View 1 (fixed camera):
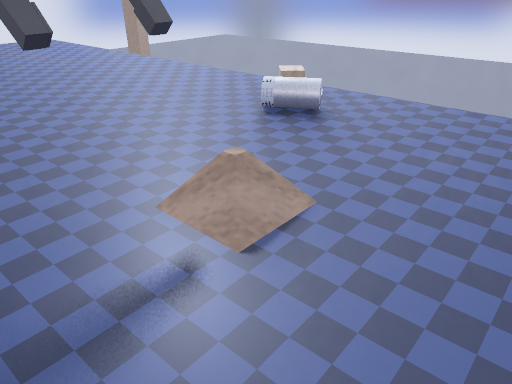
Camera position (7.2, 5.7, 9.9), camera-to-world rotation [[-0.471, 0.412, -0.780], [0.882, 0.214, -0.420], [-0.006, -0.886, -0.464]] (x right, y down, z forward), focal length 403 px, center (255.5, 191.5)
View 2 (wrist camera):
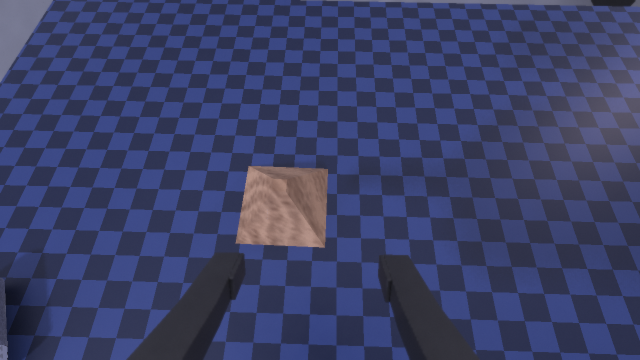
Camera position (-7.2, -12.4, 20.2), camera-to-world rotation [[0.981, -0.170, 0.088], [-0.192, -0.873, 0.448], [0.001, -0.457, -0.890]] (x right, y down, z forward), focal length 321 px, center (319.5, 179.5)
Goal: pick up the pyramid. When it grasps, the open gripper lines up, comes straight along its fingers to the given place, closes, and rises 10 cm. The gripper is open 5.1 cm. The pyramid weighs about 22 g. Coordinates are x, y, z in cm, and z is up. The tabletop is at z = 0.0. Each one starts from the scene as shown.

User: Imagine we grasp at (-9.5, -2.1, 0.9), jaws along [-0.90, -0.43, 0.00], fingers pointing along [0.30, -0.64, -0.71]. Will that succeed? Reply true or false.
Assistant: false

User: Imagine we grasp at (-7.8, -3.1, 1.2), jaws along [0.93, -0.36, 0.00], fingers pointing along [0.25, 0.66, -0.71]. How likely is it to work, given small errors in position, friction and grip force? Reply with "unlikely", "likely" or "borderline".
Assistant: unlikely
